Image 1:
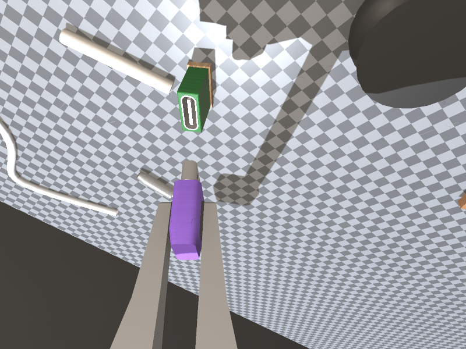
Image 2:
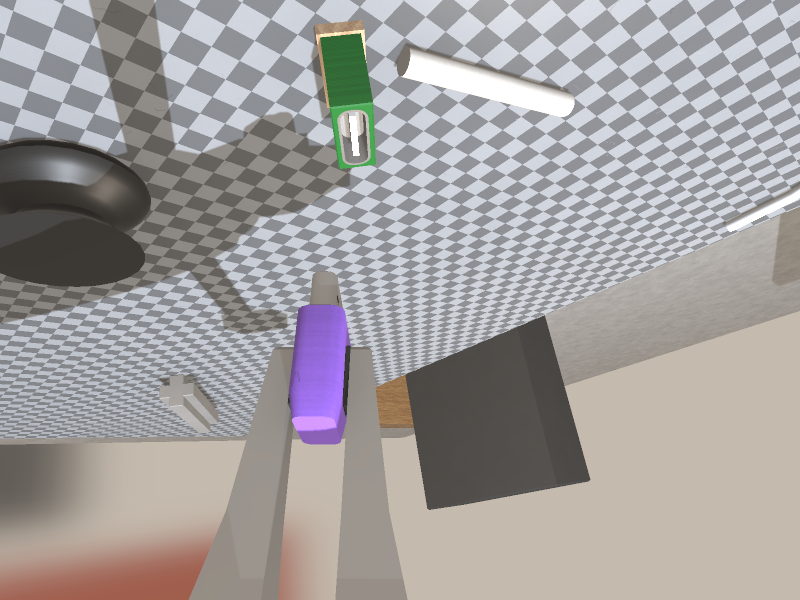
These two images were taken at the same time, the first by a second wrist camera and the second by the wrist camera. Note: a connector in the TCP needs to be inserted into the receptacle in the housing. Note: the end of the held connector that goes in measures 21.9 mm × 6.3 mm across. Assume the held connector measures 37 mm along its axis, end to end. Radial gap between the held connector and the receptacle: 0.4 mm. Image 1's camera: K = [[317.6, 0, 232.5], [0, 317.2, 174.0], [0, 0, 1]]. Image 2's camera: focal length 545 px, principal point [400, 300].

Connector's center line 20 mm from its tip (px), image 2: [323, 363]
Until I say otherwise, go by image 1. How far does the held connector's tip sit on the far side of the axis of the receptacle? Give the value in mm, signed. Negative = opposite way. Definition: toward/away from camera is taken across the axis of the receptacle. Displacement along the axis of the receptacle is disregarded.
-7.6
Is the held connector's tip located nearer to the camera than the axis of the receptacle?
Yes
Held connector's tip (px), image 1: [191, 173]
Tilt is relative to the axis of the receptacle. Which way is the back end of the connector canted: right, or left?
It's canted right.
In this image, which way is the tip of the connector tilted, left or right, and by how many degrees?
Left, 11 degrees
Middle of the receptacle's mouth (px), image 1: [189, 113]
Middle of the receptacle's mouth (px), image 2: [354, 139]
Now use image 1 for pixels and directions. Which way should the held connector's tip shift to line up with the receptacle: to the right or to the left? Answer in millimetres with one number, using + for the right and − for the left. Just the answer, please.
-11.1
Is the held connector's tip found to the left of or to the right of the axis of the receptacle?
Right
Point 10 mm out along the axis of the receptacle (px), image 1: [185, 125]
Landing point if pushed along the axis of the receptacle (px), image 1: [212, 111]
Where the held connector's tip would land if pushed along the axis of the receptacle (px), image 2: [312, 152]
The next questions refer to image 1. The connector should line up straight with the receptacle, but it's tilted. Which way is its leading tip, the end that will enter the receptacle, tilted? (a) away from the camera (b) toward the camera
b
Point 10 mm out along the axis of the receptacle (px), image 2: [359, 167]
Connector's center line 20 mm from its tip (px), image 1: [188, 213]
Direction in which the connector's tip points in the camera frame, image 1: [0.00, -0.85, 0.53]
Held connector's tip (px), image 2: [328, 294]
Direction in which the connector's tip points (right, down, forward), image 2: [0.00, -0.85, 0.53]
